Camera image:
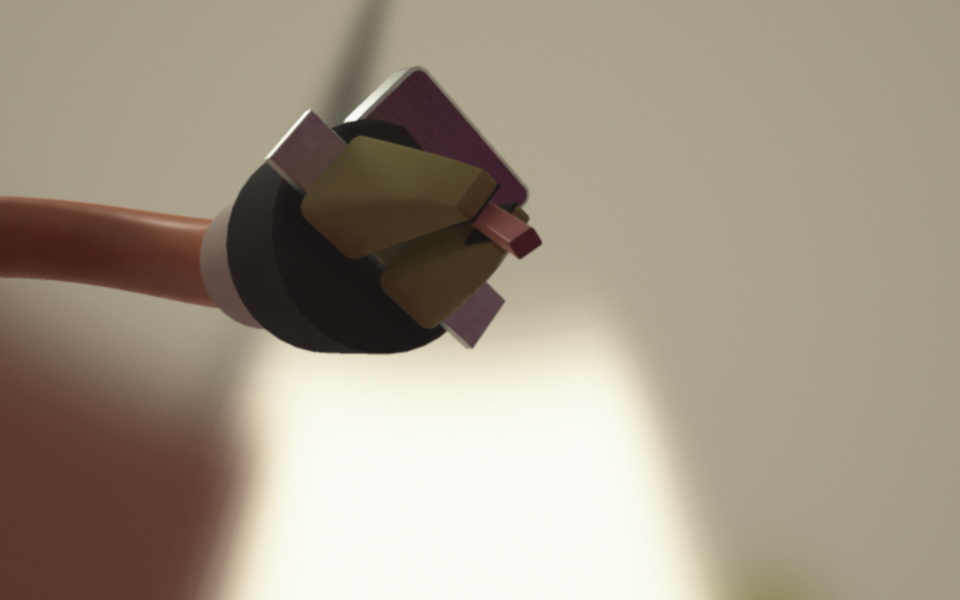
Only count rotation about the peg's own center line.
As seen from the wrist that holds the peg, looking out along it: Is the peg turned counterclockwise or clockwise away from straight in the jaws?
Counterclockwise
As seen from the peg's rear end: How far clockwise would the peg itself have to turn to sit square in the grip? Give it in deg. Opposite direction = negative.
12
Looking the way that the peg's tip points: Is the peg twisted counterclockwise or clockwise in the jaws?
Counterclockwise
